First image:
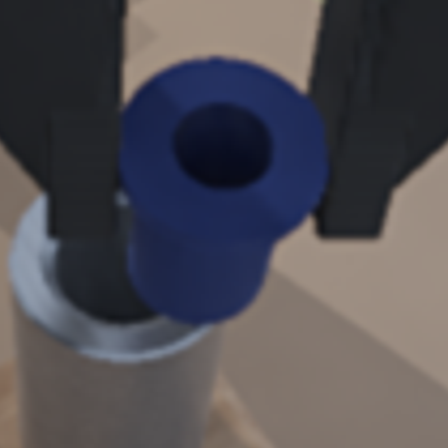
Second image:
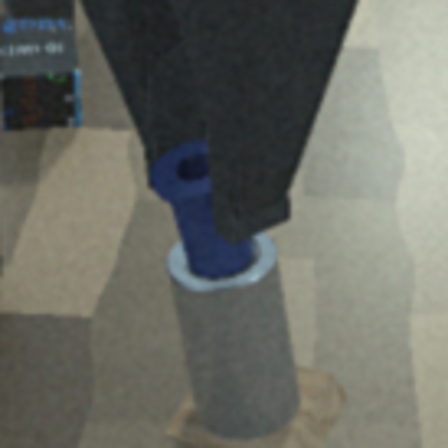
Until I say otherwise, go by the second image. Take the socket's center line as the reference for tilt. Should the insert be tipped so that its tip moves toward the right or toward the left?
Its tip should move toward the left.
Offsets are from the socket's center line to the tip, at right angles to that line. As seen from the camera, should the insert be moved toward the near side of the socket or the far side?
far
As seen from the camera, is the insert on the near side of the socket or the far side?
near
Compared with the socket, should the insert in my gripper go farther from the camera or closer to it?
It should go farther from the camera.
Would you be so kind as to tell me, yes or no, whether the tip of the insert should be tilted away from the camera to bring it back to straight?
No
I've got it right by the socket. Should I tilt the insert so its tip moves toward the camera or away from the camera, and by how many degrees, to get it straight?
Tip toward the camera, 3°
